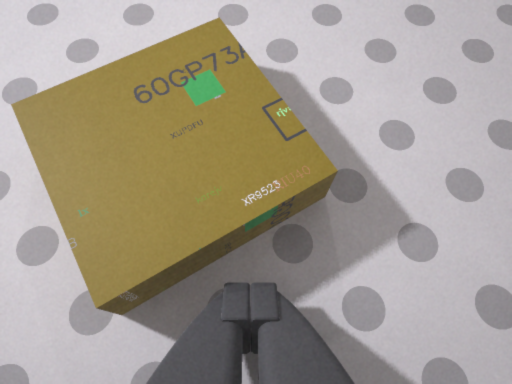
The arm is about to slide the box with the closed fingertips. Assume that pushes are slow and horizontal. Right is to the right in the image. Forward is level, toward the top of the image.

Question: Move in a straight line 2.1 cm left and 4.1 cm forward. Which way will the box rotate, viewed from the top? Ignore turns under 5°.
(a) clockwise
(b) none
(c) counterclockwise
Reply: b

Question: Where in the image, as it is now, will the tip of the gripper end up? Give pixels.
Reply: (199, 197)

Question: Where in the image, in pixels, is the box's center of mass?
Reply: (175, 152)

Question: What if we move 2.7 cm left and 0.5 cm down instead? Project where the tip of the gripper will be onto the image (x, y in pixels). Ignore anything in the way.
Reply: (179, 300)

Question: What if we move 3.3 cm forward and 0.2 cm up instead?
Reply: (250, 214)
